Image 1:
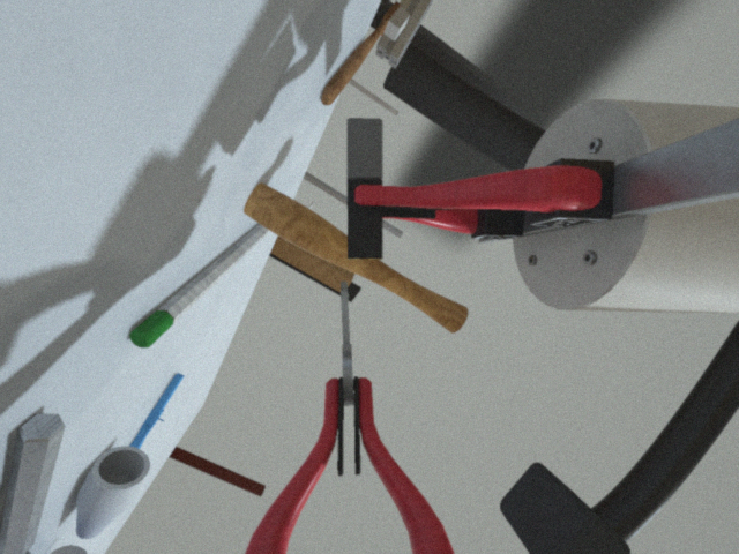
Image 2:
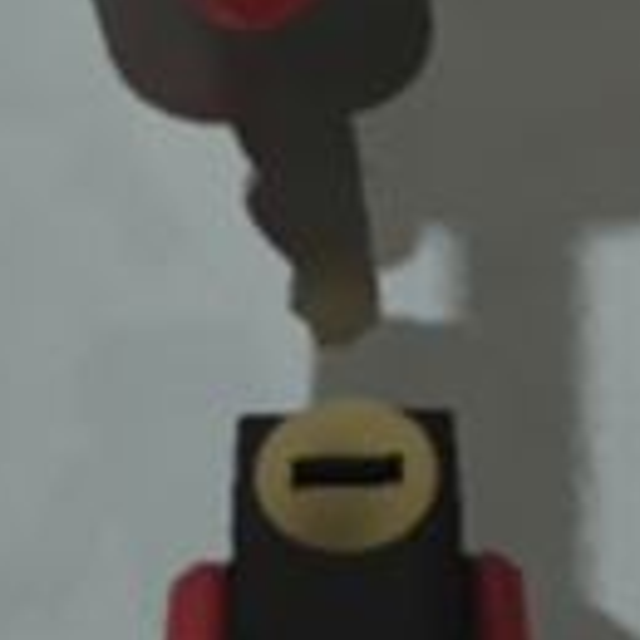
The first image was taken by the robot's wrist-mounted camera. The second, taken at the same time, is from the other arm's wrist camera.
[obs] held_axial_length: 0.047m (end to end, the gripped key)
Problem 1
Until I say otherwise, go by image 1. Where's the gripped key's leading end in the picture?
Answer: (343, 281)
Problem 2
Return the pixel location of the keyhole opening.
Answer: (364, 259)
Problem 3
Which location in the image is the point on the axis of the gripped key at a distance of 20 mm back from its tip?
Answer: (346, 333)
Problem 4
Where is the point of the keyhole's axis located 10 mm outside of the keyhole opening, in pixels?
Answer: (364, 286)
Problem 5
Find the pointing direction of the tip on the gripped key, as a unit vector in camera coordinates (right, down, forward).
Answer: [-0.04, -0.99, -0.13]
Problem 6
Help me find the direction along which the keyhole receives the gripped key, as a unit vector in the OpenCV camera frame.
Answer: [0.00, -1.00, -0.03]
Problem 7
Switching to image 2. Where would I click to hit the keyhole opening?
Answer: (346, 471)
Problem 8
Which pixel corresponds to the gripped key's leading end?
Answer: (331, 335)
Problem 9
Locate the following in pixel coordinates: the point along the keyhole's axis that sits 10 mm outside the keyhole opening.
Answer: (345, 395)
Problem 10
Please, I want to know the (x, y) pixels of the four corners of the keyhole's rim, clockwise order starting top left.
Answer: (289, 457), (402, 454), (404, 485), (289, 489)
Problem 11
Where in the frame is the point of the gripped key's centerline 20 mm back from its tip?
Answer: (298, 164)
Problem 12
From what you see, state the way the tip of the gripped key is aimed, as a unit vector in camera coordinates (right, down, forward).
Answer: [0.06, 0.71, 0.71]
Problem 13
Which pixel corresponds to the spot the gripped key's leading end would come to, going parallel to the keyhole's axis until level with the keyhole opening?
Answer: (333, 397)
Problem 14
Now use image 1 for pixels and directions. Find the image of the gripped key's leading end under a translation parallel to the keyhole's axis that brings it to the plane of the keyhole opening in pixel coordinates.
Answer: (343, 259)
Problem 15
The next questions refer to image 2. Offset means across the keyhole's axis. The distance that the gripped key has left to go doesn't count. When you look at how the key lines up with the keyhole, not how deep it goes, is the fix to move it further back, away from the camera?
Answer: No
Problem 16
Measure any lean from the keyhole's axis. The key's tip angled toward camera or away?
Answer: away
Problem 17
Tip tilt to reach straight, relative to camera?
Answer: 2° toward the camera.
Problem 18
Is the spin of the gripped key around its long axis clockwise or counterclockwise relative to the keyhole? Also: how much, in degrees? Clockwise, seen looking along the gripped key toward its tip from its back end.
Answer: 0°
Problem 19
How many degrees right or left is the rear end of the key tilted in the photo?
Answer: 6° left.
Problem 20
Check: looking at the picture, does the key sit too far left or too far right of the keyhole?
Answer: Too far left
